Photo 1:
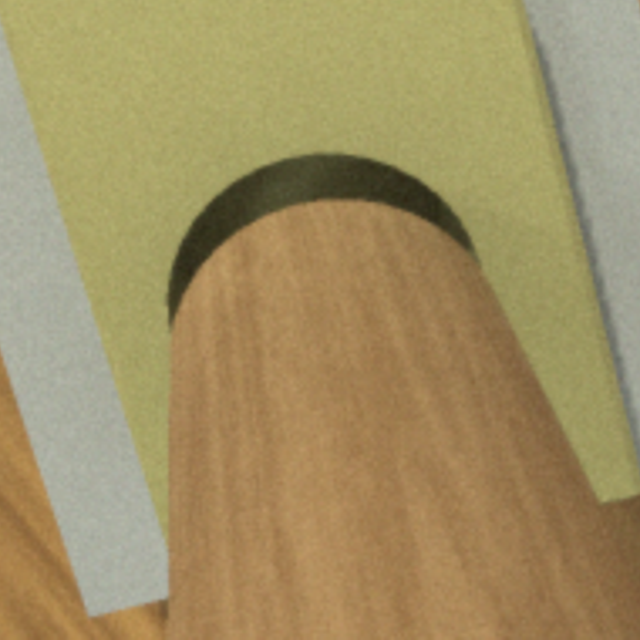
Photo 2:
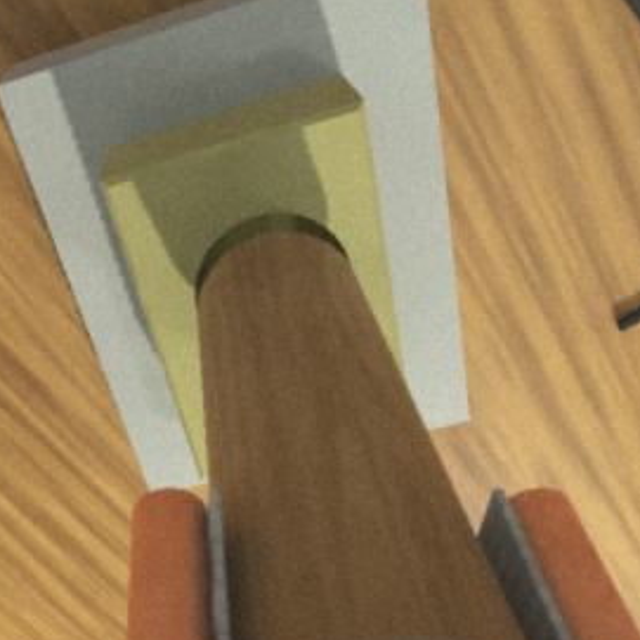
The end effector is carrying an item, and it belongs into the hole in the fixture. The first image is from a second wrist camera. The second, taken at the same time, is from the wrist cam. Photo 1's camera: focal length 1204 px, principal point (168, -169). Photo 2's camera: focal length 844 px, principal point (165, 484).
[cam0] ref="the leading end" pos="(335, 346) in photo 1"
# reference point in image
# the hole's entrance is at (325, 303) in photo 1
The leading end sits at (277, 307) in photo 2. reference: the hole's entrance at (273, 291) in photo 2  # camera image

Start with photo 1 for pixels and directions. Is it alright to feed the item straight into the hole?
Yes. It's lined up and straight, so guide it straight in.
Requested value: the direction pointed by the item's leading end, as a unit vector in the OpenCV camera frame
[0.01, -0.15, 0.99]
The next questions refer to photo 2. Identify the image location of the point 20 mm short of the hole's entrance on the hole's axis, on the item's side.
(285, 338)
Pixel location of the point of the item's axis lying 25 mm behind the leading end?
(294, 372)
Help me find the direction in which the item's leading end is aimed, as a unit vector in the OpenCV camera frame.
[0.00, -0.59, 0.81]
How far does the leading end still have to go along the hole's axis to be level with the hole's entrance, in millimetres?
7.1 mm
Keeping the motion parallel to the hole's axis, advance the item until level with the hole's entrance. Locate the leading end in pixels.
(273, 291)
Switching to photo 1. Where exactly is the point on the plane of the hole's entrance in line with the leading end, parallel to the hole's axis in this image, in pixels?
(325, 303)
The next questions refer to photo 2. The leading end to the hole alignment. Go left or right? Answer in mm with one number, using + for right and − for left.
0.0
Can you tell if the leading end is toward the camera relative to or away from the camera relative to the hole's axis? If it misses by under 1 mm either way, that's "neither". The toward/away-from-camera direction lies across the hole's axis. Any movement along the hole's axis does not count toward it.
neither
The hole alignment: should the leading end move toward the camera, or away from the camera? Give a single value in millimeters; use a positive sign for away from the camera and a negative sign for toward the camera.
0.0
